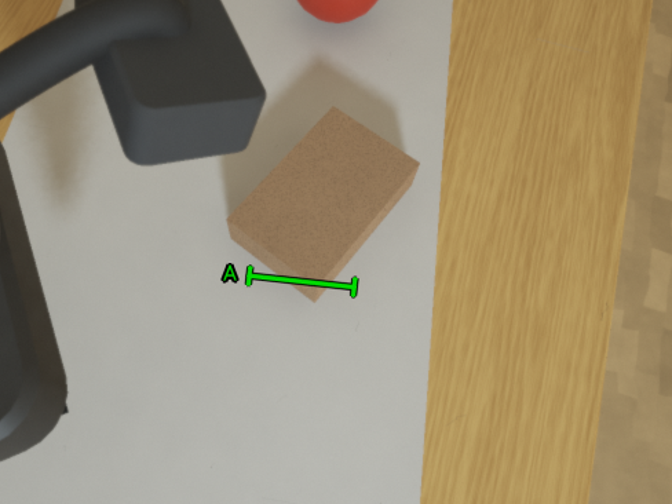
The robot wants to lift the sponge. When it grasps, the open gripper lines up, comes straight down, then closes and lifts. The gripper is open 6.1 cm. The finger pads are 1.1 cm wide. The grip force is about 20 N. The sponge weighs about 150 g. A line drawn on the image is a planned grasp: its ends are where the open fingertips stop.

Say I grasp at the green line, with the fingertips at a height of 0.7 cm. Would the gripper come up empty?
Yes.
